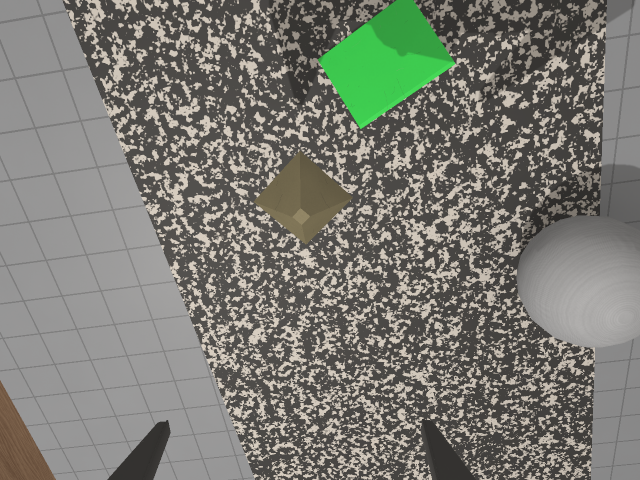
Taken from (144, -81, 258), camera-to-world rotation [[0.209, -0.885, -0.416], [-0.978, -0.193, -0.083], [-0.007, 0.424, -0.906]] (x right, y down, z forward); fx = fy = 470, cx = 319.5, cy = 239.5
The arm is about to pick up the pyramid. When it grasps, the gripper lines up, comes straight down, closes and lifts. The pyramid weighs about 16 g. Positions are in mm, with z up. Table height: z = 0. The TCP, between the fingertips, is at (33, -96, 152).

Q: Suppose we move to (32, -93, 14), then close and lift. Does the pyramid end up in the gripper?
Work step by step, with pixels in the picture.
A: Open fingertips: (235, 238) and (370, 236)
Their height above the table: 14 mm
Way in: clear.
The fingers overlap it by 1 mm from their tips.
They meet a corner or a slope.
That's too steep for friction to hold.
Answer: No

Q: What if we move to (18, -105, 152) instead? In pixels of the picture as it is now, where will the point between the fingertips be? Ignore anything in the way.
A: (312, 462)

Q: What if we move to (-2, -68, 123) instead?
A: (209, 420)

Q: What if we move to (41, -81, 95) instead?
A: (270, 295)

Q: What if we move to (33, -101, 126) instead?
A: (311, 368)
